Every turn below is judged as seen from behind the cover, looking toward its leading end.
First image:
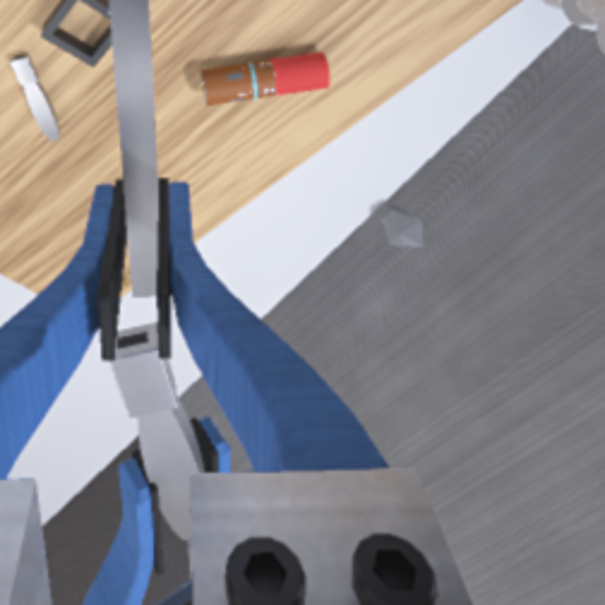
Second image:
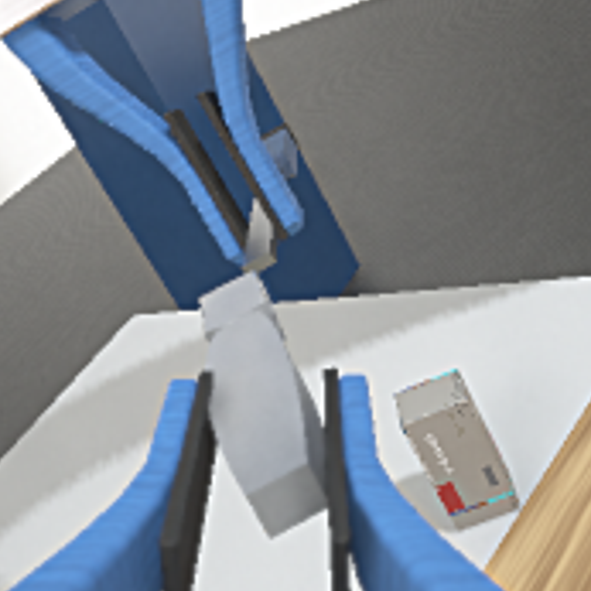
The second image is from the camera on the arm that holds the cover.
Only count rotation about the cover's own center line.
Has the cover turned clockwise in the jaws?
No

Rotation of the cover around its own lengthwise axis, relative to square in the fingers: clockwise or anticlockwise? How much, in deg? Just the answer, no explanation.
Anticlockwise, 24°
